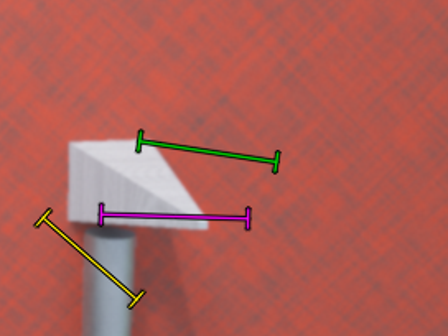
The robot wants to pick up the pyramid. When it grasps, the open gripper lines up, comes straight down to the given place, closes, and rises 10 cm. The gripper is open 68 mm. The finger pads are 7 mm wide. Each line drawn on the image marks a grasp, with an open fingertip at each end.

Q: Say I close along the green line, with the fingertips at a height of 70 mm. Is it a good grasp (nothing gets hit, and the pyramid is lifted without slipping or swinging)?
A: No.
